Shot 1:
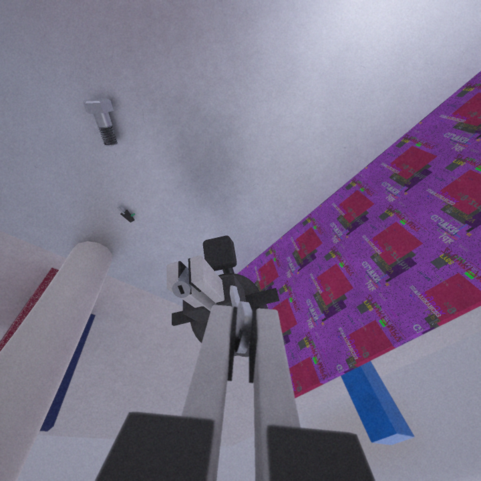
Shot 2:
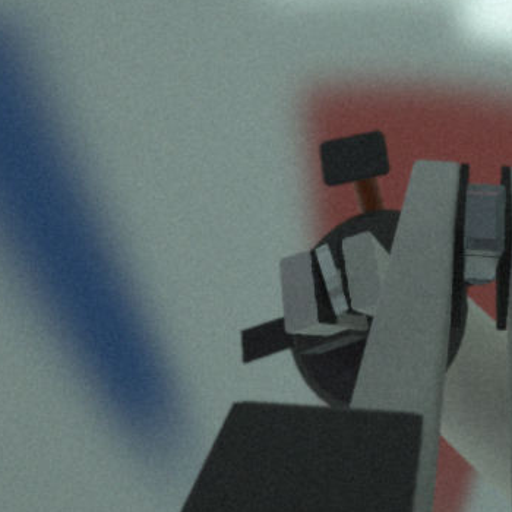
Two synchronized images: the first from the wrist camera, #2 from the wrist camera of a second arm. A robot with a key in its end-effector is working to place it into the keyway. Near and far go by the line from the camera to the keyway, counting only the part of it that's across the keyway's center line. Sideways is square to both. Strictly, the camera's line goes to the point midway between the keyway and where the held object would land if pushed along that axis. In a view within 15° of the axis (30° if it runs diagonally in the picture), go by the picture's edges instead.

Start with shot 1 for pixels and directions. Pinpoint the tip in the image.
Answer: x=232, y=287
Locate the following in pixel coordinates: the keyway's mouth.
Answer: x=181, y=289
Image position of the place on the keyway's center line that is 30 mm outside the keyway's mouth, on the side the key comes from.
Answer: x=165, y=316
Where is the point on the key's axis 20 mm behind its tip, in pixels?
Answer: x=236, y=303
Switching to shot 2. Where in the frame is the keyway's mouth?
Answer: x=479, y=253
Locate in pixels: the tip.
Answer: x=325, y=262
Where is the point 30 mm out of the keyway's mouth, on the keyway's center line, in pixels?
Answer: x=477, y=270
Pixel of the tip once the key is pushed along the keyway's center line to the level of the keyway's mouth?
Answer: x=316, y=256
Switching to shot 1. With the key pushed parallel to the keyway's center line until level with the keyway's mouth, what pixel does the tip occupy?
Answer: x=233, y=280
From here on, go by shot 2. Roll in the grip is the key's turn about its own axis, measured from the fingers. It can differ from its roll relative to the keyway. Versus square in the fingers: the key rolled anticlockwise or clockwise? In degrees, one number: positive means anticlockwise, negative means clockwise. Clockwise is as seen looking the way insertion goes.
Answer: -9
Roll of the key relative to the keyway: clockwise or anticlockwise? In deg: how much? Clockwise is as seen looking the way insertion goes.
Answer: 30 degrees clockwise
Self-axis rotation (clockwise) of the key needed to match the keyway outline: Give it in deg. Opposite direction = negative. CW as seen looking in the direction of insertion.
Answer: -30
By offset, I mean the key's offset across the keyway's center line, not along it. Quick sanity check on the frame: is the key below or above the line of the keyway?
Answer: Below
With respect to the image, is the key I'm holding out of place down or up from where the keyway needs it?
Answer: down
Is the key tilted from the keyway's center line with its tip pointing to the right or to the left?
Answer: right
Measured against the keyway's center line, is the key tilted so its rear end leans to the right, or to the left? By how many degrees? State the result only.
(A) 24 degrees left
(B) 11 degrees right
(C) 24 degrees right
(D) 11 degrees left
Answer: D
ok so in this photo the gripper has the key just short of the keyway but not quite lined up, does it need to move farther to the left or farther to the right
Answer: farther to the right
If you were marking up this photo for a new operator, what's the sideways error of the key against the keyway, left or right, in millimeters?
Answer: Left, 35.2 mm
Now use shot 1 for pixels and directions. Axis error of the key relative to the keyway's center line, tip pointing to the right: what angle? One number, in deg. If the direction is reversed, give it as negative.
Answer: -8
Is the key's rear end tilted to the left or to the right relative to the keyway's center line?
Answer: right
